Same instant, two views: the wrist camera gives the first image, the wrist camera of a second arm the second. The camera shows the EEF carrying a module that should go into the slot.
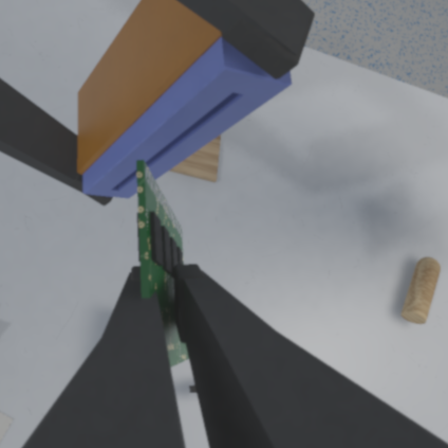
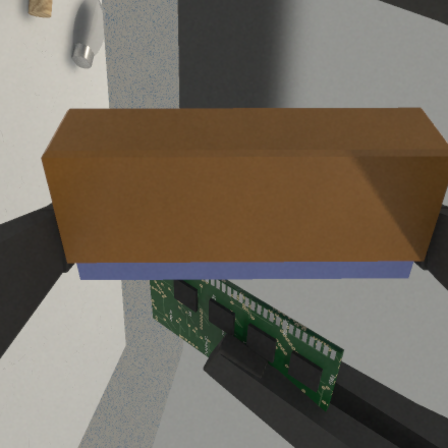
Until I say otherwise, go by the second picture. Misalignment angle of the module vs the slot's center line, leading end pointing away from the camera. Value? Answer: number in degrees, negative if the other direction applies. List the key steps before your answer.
Leading end at (233, 285)
20 mm back along its center line: (231, 329)
If it were straight, that would be at (232, 330)
The difference has a component of 0.8 px further from the camera
At about 2.87 px/mm, that's 0.8 / 2.87 = 0.3 mm
Its tail end leans asin(0.3 / 20) = 1° that way, so its leading end points nearer to the camera
So: -1

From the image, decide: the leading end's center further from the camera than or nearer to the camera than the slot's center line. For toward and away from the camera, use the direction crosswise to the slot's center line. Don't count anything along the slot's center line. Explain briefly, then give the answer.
The second picture: leading end at (233, 285), slot at (243, 255)
The first picture: leading end at (164, 201), slot at (163, 152)
Let g be the gap along the axis, d the offset away from the second picture's camera, and s the offset to the right in the second picture
s ≈ -2.5 mm
In the second picture it looks 8.4 mm out along the axis: 0.7 g - 0.72 d - 0.01 s = 8.4
In the first picture it looks 12.9 mm out along the axis: 0.92 g + 0.17 d - 0.35 s = 12.9
Solving: g = 12.9 mm, d = 0.9 mm
So: further

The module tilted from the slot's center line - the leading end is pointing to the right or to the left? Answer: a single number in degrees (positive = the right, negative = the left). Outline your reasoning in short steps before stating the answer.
Leading end at (233, 285)
20 mm back along its center line: (231, 329)
If it were straight, that would be at (232, 330)
The difference has a component of 1.7 px to the left
At about 3.29 px/mm, that's 1.7 / 3.29 = 0.5 mm
Its tail end leans asin(0.5 / 20) = 1° that way, so its leading end points to the right
So: +1

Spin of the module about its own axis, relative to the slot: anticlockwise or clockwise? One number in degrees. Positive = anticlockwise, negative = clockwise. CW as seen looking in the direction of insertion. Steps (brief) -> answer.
Across its leading end, its midline runs from (150, 235) to (338, 348)
Matched to the slot, that would run from (119, 284) to (346, 286)
So it's rolled about 37° anticlockwise
So: +37

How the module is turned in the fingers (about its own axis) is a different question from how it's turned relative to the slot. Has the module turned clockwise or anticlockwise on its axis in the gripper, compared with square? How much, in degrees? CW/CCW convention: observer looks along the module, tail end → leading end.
anticlockwise, 11°

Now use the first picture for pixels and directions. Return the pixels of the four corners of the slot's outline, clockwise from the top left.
(110, 189), (232, 92), (244, 95), (118, 190)

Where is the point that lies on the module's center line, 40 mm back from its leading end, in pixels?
(172, 359)

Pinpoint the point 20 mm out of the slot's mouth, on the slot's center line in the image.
(166, 224)

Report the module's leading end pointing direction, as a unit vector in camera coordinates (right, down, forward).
[-0.04, -0.96, 0.26]

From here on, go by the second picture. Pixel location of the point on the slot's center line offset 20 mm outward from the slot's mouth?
(241, 305)

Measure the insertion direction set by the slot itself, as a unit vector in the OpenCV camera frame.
[0.00, -0.84, -0.54]

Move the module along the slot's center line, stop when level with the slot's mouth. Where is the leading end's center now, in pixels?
(234, 252)

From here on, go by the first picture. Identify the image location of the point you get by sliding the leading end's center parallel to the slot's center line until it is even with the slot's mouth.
(162, 156)
